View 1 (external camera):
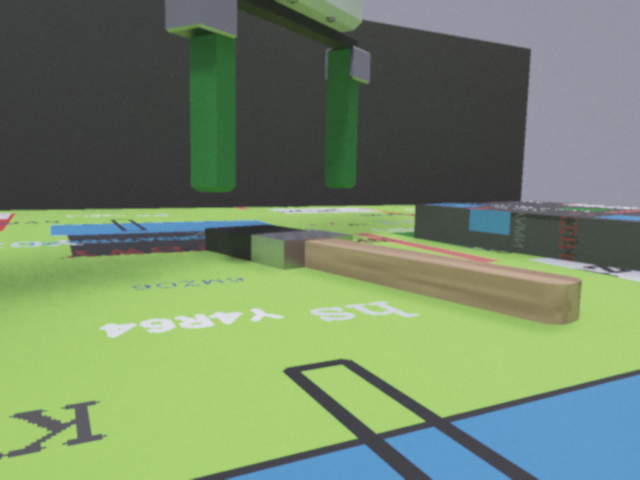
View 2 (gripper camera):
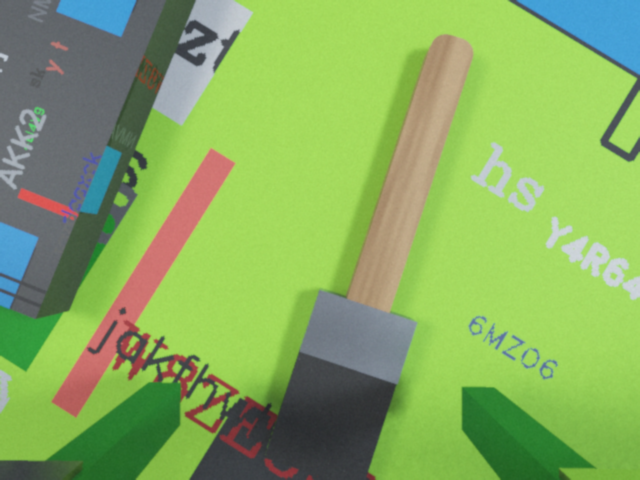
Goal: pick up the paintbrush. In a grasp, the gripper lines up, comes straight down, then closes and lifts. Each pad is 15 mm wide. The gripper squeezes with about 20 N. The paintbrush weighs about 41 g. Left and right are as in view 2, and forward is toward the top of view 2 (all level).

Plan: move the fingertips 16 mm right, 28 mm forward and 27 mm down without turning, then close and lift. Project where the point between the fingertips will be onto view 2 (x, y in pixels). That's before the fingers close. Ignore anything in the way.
(360, 314)

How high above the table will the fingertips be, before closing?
7 mm

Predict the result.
It's held firmly, and lifts cleanly.
